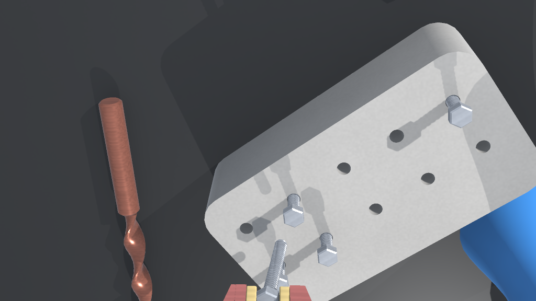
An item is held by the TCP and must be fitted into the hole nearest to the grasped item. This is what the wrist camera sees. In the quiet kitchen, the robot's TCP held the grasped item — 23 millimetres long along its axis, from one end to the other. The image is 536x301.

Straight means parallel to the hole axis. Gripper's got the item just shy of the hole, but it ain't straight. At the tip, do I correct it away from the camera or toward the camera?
Toward
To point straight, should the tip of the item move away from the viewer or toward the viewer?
toward
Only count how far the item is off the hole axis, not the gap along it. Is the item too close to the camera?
Yes.
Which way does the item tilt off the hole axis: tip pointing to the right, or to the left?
right
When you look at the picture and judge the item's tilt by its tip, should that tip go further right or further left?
The tip should go further left.
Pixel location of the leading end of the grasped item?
(281, 244)
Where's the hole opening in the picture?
(246, 228)
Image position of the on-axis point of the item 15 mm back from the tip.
(272, 279)
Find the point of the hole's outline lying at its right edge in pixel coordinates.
(253, 228)
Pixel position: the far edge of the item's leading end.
(280, 249)
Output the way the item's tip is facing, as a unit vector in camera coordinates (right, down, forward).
[0.15, -0.40, 0.91]
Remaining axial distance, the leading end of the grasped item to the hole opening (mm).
7.4 mm
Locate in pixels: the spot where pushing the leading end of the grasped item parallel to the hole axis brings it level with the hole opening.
(281, 227)
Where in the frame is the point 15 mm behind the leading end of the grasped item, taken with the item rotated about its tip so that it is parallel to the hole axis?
(279, 283)
